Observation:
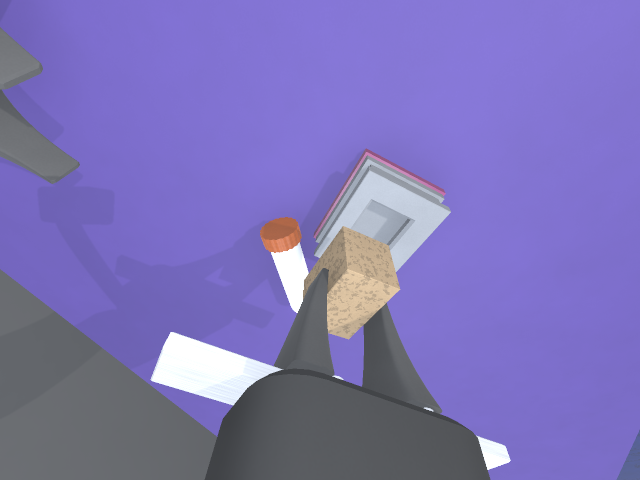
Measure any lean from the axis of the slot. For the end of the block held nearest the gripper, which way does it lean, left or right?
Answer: right

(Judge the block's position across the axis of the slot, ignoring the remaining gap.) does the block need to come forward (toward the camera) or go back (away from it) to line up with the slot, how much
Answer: back, 11.7 mm

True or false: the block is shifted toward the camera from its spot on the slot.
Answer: True

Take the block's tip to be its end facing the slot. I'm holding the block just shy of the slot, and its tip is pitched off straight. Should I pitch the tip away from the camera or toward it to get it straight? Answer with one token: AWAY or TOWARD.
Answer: AWAY

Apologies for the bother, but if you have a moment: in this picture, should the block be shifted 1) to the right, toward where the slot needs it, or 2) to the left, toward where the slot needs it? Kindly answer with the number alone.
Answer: 1

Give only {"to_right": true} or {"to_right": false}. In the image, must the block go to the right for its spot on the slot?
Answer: {"to_right": true}

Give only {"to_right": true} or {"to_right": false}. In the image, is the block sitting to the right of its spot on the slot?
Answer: {"to_right": false}
